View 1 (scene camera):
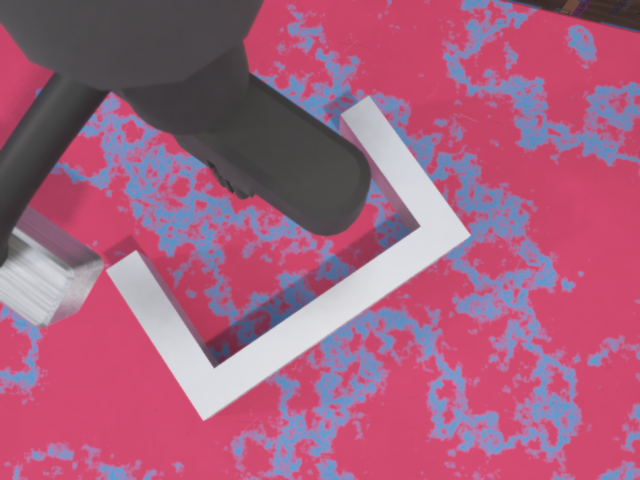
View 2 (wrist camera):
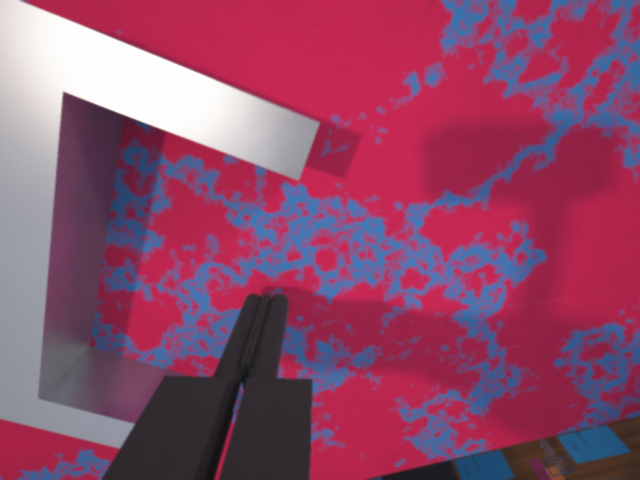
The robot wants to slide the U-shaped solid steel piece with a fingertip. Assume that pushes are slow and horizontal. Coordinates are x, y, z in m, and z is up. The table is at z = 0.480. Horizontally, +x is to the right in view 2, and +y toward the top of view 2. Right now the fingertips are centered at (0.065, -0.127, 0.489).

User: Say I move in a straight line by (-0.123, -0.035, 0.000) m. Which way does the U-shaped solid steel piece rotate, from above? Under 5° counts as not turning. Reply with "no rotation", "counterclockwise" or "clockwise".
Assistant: clockwise

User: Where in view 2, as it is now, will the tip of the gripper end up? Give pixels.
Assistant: (5, 367)

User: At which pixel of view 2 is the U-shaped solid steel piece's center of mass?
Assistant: (110, 265)
